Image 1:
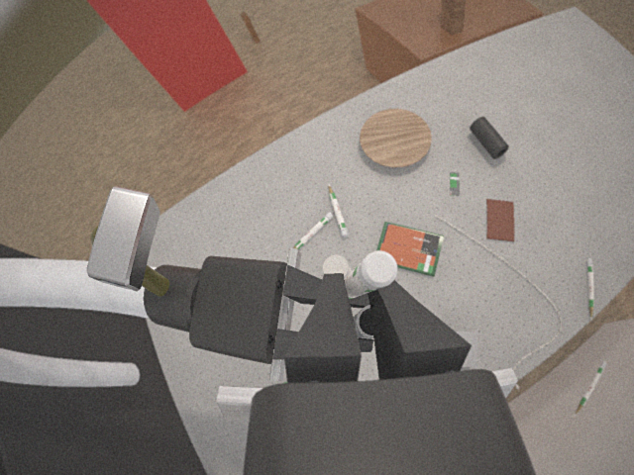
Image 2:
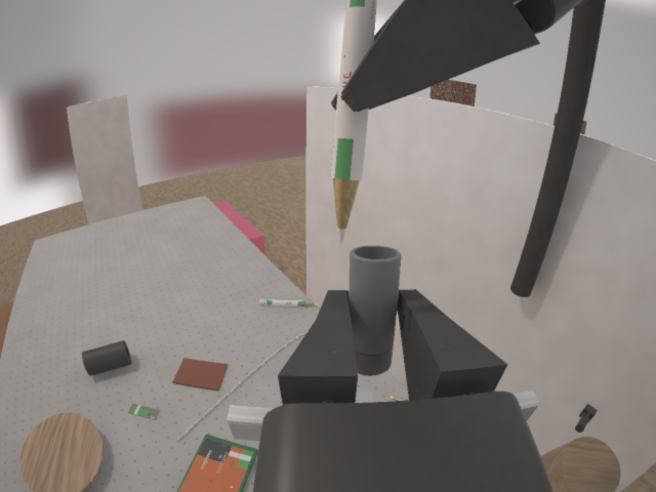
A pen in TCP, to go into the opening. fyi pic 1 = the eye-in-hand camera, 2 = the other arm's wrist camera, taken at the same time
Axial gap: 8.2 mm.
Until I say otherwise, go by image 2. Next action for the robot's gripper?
Swing the pen's tail end 5 deg left and 3 deg closer to the camera, pivoting on its leading end. Shift the pen 11.5 mm right and 18.3 mm farther from the camera. Then slide it straight in.
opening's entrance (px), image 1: (372, 321)
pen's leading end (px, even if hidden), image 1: (345, 291)
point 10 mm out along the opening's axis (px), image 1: (375, 320)
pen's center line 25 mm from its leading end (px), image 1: (350, 288)
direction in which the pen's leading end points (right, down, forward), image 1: [-0.01, 0.22, 0.97]
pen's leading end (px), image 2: (340, 244)
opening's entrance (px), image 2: (375, 252)
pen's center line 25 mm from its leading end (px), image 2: (348, 159)
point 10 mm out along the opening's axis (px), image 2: (376, 225)
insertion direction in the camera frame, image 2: [0.00, 0.96, 0.29]
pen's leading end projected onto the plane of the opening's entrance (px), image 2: (339, 269)
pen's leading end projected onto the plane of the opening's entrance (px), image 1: (344, 293)
